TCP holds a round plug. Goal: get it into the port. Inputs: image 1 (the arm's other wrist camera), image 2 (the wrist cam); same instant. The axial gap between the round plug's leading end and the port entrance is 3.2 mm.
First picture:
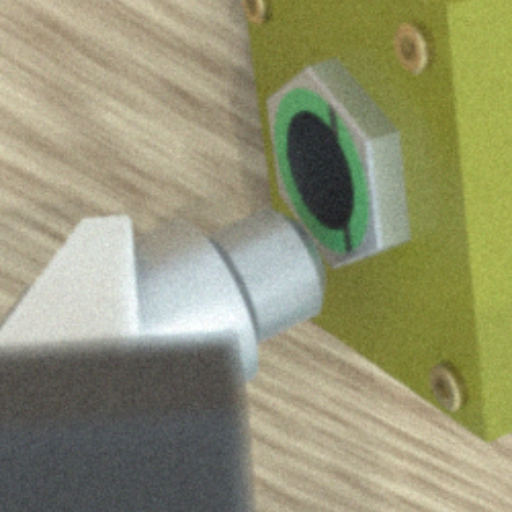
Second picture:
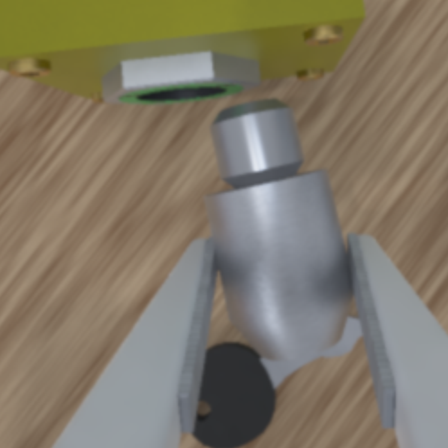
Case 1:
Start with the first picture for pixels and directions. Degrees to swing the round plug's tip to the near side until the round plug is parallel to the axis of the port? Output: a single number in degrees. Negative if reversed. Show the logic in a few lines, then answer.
Tip at [302, 255]
20 mm back along its center line: [170, 318]
If it were straight, that would be at [167, 303]
The difference has a component of 2.6 px to the far side
At about 2.56 px/mm, that's 2.6 / 2.56 = 1.0 mm
Its rear end leans asin(1.0 / 20) = 3° that way, so its tip points to the near side
So: -3
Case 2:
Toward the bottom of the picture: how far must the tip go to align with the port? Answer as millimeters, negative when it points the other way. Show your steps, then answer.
Tip at [302, 255], port at [319, 170]
Gap along the axis ≈ 3.2 mm
Pushed straight in, it lands at [322, 248]
Its miss has a component of 74.6 px toward the bottom of the picture
Scale that way ≈ 7.7 px/mm
Offset = 74.6 / 7.7 = 9.7 mm
So: -9.7
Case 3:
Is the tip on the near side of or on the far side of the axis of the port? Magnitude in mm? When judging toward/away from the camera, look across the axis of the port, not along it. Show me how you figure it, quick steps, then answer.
The first picture: tip at [302, 255], port at [319, 170]
The second picture: tip at [248, 105], port at [182, 94]
Let g be the gap along the axis, d the offset away from the first picture's camera, and s the offset downward in the first picture
s ≈ 9.7 mm
In the first picture it looks 5.6 mm out along the axis: 0.89 g + 0.46 d - 0.02 s = 5.6
In the second picture it looks 11.7 mm across the axis (right is positive): 0.58 d + 0.82 s = 11.7
Solving: g = 3.2 mm, d = 6.5 mm
So: 6.5 mm to the far side
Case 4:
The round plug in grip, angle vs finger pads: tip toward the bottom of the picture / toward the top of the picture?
up
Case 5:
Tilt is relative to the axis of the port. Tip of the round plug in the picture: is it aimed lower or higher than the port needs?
higher
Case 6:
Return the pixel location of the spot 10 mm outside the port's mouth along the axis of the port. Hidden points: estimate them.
[252, 192]
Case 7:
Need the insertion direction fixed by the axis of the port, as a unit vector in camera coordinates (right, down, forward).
[0.89, -0.24, 0.37]
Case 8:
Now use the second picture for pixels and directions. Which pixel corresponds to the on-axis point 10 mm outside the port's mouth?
[187, 150]
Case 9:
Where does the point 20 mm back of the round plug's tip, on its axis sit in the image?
[273, 215]
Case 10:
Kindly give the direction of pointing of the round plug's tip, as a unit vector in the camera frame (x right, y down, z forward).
[-0.22, -0.97, 0.12]
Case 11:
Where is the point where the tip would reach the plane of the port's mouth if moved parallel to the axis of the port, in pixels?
[247, 88]
